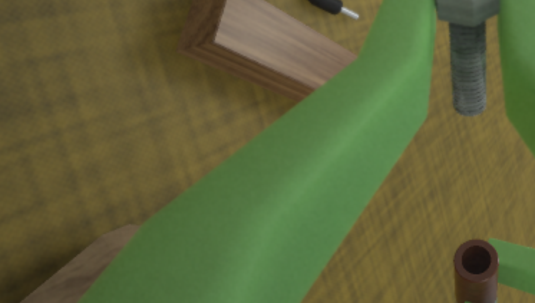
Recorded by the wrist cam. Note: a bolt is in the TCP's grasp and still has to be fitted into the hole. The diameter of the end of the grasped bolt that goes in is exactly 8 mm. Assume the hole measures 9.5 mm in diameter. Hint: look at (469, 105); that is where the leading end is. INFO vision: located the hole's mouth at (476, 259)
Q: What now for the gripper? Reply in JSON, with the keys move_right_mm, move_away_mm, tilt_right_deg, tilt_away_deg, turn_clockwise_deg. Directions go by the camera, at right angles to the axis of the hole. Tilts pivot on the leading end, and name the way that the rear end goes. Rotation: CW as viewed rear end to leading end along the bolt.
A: {"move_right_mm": 1.9, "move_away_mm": 1.3, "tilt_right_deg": 1, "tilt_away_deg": 0, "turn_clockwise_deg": 0}
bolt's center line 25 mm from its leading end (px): (467, 16)
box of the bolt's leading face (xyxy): [453, 93, 485, 117]
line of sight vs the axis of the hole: 29°

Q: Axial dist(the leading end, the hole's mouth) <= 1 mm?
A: no
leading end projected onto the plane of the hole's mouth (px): (470, 263)
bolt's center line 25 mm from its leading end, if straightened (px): (469, 16)
